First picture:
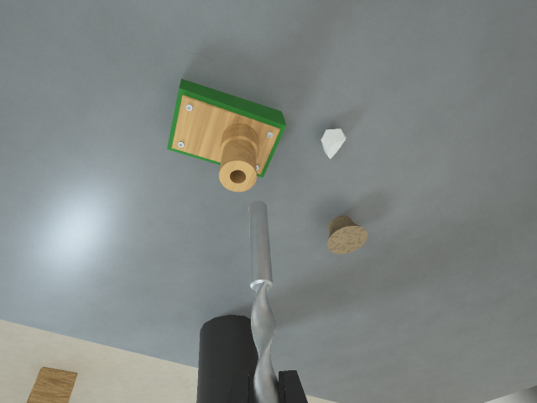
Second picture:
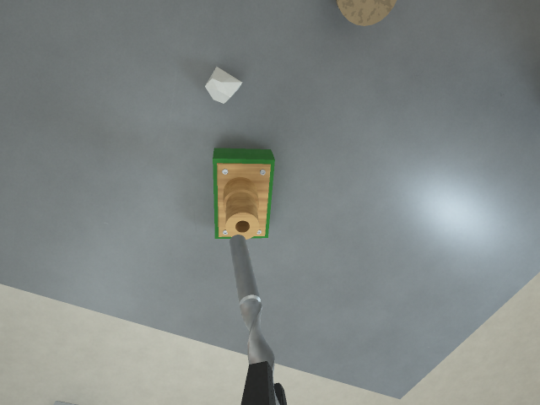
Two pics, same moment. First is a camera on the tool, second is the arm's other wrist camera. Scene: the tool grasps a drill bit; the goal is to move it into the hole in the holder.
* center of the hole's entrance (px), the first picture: (237, 176)
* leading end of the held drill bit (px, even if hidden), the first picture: (257, 205)
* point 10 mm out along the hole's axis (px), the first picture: (237, 187)
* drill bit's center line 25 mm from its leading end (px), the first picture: (259, 248)
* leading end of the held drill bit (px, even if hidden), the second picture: (237, 240)
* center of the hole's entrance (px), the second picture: (242, 226)
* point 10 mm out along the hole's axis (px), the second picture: (243, 236)
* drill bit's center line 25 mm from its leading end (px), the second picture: (244, 273)
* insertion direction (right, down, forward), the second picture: [-0.12, -0.52, 0.85]
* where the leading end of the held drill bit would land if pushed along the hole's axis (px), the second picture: (236, 213)
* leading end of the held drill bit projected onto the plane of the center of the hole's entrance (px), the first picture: (257, 176)
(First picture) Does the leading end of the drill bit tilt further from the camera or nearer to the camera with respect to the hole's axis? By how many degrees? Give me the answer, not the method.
6 degrees nearer
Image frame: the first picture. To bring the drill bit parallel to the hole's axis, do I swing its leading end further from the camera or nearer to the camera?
further
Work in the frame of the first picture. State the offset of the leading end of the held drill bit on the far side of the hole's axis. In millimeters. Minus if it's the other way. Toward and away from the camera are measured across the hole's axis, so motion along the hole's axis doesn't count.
-1
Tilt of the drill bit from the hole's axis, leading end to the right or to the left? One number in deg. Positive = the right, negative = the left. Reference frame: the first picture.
-1
